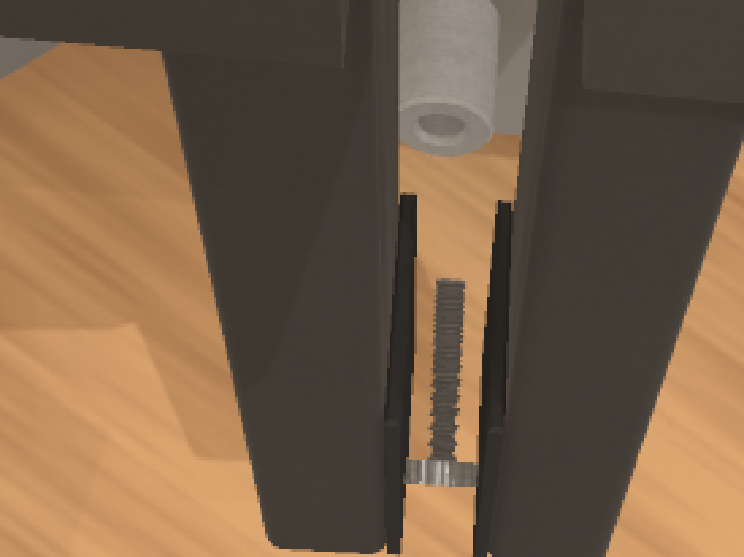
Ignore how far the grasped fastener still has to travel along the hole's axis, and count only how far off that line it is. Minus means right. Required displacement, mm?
1.8 mm

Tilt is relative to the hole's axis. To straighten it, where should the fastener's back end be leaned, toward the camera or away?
It should be leaned toward the camera.

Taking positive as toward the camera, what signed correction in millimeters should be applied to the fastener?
-5.4 mm
